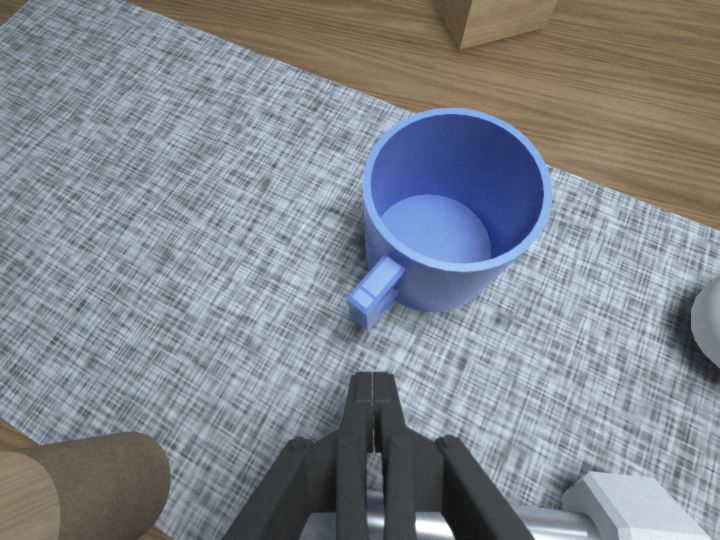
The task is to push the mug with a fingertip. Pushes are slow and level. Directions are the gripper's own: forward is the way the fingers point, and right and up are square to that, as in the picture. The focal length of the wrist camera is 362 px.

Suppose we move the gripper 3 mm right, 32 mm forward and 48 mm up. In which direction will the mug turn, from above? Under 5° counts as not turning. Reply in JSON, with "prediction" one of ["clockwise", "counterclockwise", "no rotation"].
{"prediction": "clockwise"}

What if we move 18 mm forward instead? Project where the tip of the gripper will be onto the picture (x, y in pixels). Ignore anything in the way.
(372, 372)

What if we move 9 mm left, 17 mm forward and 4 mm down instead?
(353, 382)

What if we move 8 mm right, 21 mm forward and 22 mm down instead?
(389, 408)

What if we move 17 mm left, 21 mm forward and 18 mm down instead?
(337, 402)

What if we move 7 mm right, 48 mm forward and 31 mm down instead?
(385, 392)

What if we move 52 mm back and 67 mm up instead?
(369, 277)

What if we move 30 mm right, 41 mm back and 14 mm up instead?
(473, 435)

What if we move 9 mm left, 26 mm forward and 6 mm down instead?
(354, 374)
